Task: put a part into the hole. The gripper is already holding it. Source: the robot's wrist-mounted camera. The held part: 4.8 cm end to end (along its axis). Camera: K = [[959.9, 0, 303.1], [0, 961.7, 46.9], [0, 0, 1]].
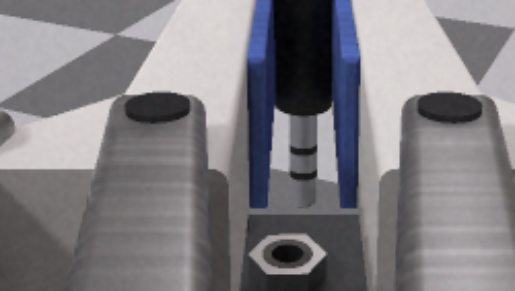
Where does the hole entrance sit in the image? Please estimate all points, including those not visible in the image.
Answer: (287, 253)

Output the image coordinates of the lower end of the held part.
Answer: (303, 202)

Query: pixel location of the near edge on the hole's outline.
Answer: (287, 263)

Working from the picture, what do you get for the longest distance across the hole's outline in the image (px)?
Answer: 32 px

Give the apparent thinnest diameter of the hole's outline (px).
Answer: 18 px

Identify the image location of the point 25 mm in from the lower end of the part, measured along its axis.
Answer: (303, 19)

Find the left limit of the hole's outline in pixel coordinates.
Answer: (271, 253)

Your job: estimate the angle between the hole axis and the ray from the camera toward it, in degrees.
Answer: 56°

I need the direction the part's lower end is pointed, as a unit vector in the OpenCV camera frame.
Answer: [0.00, 0.93, 0.38]

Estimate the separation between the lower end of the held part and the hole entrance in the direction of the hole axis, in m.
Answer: 0.008 m

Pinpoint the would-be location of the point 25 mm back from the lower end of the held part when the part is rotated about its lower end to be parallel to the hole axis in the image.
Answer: (303, 19)

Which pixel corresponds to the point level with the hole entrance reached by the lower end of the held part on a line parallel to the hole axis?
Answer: (303, 254)

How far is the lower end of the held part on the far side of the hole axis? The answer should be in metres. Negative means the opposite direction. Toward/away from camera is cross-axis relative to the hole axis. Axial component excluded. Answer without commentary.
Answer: 0.000

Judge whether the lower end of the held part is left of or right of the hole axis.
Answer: right
